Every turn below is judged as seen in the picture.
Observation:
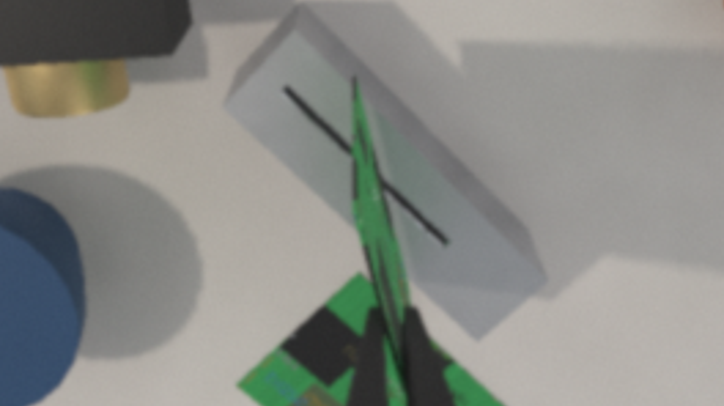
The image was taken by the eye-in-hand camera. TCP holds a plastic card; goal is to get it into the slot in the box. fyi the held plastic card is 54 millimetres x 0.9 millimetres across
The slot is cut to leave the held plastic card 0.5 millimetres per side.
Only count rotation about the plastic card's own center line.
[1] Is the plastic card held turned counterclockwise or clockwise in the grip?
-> counterclockwise
